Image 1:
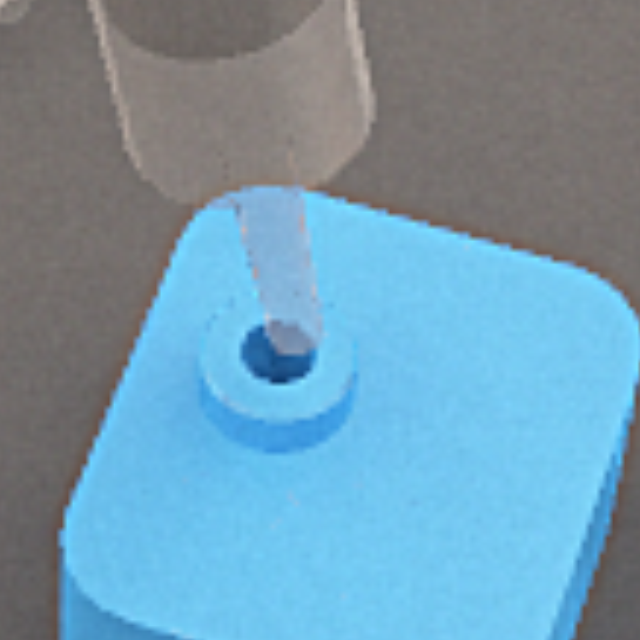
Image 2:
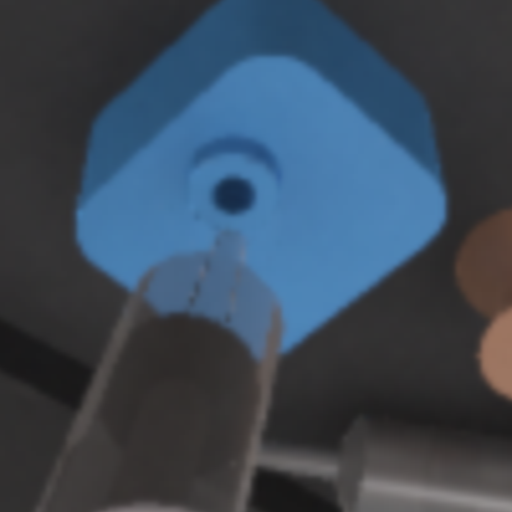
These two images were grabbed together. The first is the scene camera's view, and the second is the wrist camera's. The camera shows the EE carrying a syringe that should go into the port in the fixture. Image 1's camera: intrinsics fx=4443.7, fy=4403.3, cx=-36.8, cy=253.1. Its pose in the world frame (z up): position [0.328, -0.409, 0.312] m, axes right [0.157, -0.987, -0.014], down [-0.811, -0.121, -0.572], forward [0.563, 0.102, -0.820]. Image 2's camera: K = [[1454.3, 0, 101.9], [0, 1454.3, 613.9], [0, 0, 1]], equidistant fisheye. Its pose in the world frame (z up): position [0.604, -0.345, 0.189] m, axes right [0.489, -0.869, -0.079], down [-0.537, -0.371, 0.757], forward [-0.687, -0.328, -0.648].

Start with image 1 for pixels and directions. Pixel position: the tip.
[297, 334]
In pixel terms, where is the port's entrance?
[278, 352]
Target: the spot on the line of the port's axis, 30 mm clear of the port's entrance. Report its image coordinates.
[297, 119]
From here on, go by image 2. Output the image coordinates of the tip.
[231, 243]
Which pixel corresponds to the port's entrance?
[233, 195]
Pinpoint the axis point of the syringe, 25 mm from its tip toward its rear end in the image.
[203, 329]
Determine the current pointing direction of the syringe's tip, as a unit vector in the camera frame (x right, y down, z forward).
[0.20, -0.60, 0.77]
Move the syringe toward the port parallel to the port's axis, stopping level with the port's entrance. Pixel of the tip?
[231, 214]
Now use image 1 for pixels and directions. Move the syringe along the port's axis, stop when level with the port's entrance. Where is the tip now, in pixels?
[293, 383]
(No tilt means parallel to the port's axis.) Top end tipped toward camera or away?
away
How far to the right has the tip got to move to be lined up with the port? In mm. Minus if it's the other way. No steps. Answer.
-1.3
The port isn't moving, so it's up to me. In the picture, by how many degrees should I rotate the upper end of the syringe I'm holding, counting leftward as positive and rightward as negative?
-11°
